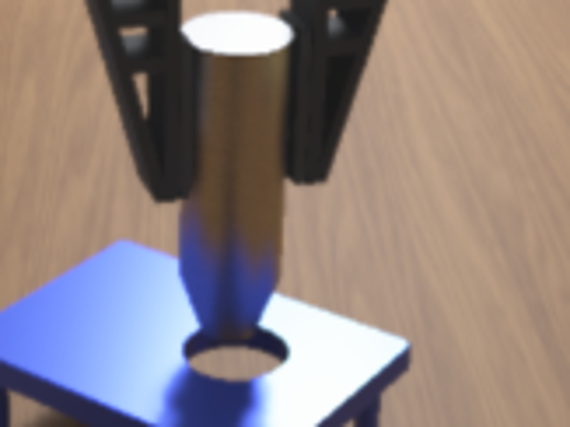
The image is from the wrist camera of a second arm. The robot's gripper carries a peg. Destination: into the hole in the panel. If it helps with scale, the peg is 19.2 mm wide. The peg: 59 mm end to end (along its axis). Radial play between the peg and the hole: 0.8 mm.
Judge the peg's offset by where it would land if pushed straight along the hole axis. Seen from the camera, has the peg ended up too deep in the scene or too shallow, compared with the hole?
Too deep
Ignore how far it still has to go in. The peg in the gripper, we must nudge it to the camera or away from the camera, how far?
To the camera, 4.1 mm.
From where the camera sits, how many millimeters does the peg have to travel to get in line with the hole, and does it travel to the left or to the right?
1.6 mm, to the right
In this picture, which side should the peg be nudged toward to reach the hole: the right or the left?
It should be nudged toward the right.
